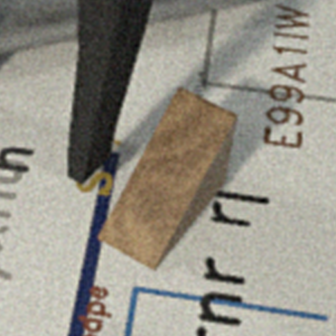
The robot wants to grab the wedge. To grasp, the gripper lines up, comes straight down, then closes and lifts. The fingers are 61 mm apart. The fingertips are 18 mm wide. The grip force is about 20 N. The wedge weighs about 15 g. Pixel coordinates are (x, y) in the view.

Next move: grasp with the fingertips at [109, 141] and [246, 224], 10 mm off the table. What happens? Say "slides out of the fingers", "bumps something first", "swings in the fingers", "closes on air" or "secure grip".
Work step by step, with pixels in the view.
Way in: clear.
The fingers overlap it by 24 mm from their tips.
Width at the pads: 24 mm
Once gripped, the pads press on it head-on.
Weight: about 15 g
Center of mass: [176, 176], 1 mm horizontally from the middle of where it's gripped
The pads can hold that.
Answer: secure grip
